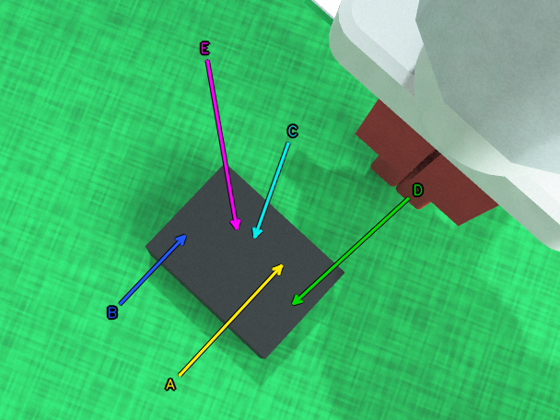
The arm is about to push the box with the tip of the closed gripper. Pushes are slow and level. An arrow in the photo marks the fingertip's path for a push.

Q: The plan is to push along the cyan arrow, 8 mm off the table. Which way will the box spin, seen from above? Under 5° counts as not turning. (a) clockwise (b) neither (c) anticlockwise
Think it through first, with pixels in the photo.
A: The push goes from (288, 143) to (255, 236).
In the photo, it goes mostly down.
The center of mass is at (243, 263).
The push's line passes through the center of mass.
Pushing down, through the center of mass, slides it with almost no turn.
Answer: b
